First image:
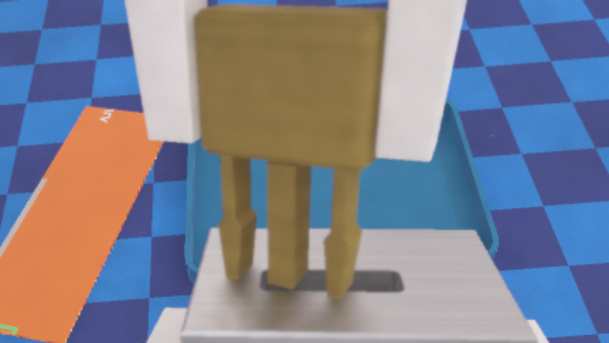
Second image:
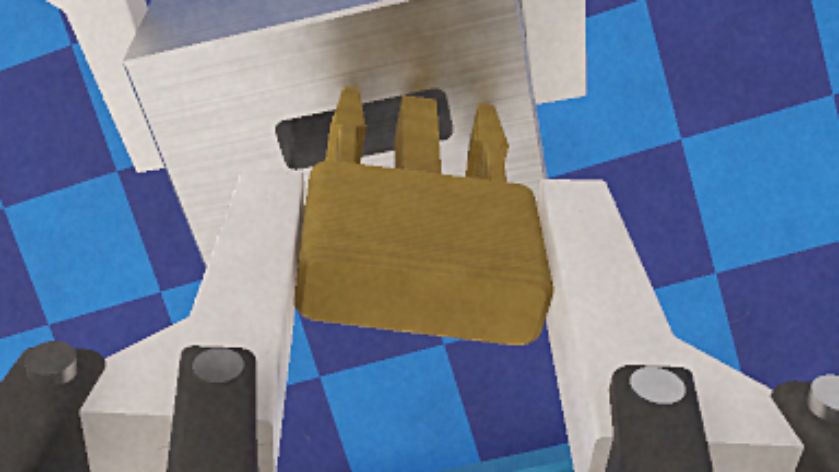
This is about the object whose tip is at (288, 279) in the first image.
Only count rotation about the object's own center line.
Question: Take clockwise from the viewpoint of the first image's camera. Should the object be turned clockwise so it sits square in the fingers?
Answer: No
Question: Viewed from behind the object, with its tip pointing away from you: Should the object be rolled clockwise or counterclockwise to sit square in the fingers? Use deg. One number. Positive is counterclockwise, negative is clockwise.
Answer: 6
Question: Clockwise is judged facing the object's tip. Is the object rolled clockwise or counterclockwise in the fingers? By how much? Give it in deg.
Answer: 6° counterclockwise
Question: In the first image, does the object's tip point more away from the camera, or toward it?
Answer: Away
